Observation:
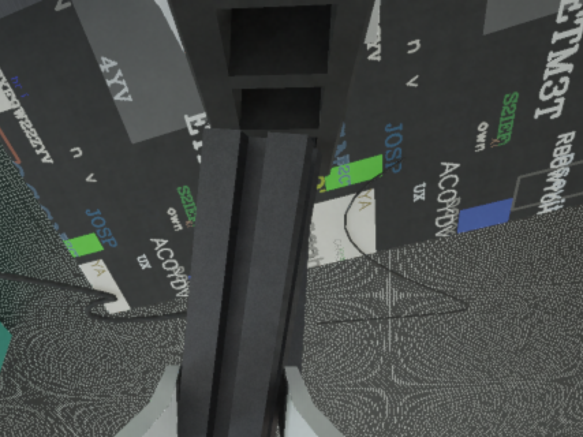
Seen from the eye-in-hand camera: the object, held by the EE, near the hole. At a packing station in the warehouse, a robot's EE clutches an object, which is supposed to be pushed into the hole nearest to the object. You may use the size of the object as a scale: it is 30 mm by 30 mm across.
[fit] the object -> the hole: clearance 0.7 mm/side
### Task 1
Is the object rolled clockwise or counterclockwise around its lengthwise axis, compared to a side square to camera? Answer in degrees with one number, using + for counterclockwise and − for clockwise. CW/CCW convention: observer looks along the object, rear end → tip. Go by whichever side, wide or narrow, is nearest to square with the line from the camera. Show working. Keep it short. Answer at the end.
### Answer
Across its tip, its midline runs from (220, 138) to (315, 145)
Square to the camera, that would run from (218, 136) to (316, 148)
So it's rolled about 15° counterclockwise
=> 15
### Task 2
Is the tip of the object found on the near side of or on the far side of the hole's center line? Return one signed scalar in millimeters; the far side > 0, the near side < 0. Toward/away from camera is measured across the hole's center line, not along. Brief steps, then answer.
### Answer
Tip at (267, 142), hole at (276, 44)
Gap along the axis ≈ 25.3 mm
Pushed straight in, it lands at (271, 51)
Its miss has a component of 6.9 px to the far side
Scale that way ≈ 2.1 px/mm
Offset = 6.9 / 2.1 = 3.3 mm
=> 3.3
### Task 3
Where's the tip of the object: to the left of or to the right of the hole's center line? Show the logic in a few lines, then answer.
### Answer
Tip at (267, 142), hole at (276, 44)
Gap along the axis ≈ 25.3 mm
Pushed straight in, it lands at (271, 51)
Its miss has a component of 5.1 px left
Scale that way ≈ 3.42 px/mm
Offset = 5.1 / 3.42 = 1.5 mm
=> left
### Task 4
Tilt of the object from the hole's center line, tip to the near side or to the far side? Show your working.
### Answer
If it were straight, the object would be seen about 68° from end-on
It's seen about 81° from end-on
Its rear end leans 81 - 68 = 13° to the far side, so its tip points to the near side
=> near side
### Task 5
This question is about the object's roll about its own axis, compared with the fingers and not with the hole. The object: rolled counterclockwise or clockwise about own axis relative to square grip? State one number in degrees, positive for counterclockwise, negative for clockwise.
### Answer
17
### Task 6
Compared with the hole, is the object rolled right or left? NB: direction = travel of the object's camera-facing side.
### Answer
left
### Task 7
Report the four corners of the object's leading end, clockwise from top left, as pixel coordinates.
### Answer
(203, 127), (307, 134), (322, 155), (234, 148)
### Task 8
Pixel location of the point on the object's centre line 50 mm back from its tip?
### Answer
(245, 307)
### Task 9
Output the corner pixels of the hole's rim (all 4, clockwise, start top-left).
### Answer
(215, 9), (338, 3), (327, 73), (229, 76)
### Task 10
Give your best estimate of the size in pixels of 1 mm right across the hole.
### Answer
3.5
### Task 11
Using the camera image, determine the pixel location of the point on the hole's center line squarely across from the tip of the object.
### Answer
(272, 137)
